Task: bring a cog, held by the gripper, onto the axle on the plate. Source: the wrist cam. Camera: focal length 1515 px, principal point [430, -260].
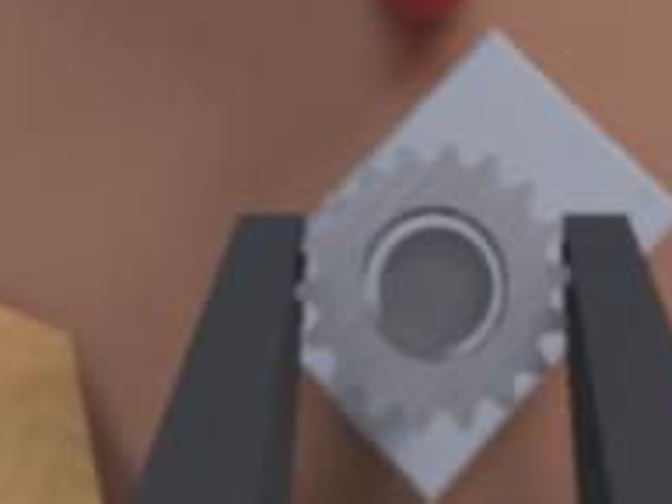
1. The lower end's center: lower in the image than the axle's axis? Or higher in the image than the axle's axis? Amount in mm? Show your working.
Lower end at [433, 287], axle at [436, 286]
Gap along the axis ≈ 3.6 mm
Pushed straight on, it lands at [432, 288]
Its miss has a component of 1.5 px down in the image
Scale that way ≈ 9.63 px/mm
Offset = 1.5 / 9.63 = 0.2 mm
Answer: lower, 0.2 mm
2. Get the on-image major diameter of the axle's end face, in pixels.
124 px
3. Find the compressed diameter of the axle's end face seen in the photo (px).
116 px
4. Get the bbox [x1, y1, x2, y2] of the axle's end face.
[378, 226, 494, 349]
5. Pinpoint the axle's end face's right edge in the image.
[494, 286]
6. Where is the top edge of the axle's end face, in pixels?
[436, 225]
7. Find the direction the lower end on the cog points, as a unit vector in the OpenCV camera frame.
[-0.01, 0.37, 0.93]
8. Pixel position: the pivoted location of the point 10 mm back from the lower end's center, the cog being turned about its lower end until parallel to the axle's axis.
[433, 284]
